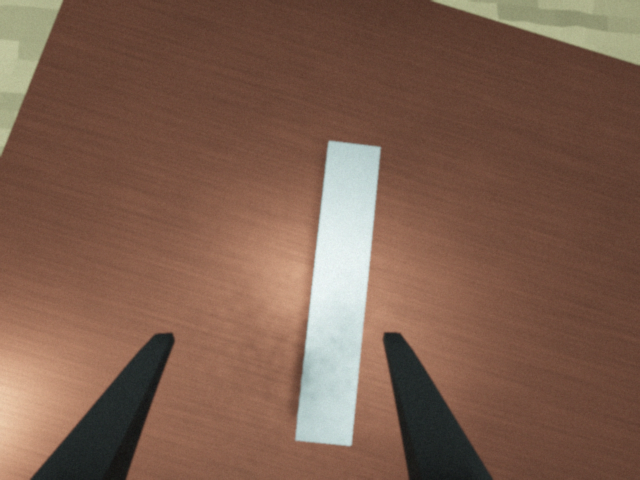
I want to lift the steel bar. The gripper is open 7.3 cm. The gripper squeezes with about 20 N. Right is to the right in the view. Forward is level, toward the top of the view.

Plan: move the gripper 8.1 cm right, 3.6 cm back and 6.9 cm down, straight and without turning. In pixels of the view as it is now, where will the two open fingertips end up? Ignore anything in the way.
(370, 375) and (500, 374)

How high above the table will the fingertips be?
0.6 cm

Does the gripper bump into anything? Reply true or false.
true

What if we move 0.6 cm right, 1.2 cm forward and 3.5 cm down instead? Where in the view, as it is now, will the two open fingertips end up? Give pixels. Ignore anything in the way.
(220, 293) and (379, 293)

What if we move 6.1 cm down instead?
(220, 312) and (357, 312)

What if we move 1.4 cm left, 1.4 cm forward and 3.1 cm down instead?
(172, 290) and (337, 290)

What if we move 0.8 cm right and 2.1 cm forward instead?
(198, 274) and (404, 274)
